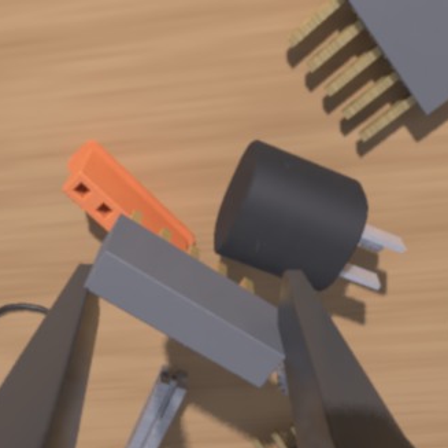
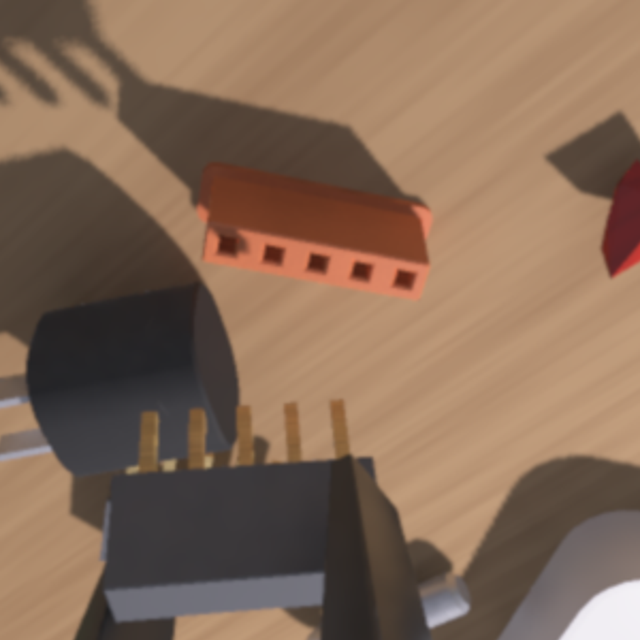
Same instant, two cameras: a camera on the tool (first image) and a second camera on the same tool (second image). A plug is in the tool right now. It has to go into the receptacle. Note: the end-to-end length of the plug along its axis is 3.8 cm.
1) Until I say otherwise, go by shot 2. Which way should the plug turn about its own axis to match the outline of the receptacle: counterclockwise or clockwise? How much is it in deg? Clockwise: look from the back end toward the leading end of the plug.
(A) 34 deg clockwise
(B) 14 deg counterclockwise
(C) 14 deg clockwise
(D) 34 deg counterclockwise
C
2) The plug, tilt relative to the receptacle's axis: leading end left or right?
Left
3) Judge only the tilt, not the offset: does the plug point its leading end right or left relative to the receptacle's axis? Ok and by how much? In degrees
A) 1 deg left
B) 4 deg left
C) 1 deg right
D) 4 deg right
B
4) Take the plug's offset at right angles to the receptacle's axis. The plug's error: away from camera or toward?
Away from the camera.
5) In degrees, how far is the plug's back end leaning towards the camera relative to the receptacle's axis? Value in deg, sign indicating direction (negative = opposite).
-6
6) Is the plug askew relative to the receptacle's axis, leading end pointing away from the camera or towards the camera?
Towards
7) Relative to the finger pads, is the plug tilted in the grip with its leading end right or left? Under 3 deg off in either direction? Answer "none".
none
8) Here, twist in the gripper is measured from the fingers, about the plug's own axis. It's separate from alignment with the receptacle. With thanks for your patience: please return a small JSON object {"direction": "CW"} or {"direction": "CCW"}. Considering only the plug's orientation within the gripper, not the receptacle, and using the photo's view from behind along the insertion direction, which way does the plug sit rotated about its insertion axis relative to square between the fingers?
{"direction": "CW"}
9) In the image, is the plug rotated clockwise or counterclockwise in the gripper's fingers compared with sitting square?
clockwise
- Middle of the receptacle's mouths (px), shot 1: x=125, y=231
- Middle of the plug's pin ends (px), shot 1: x=192, y=250
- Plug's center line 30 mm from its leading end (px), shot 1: x=188, y=306
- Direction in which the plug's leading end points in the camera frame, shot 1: [0.03, -0.49, 0.87]
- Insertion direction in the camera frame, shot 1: [0.05, -0.60, 0.80]
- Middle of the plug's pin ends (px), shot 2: x=244, y=410
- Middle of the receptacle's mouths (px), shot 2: x=317, y=263
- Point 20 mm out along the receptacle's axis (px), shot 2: x=318, y=329
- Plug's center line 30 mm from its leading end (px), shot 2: x=248, y=553
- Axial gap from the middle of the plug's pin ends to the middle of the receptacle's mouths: 21.0 mm
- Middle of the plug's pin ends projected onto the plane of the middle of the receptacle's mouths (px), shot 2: x=249, y=338
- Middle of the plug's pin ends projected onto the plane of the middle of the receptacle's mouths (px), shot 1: x=196, y=212
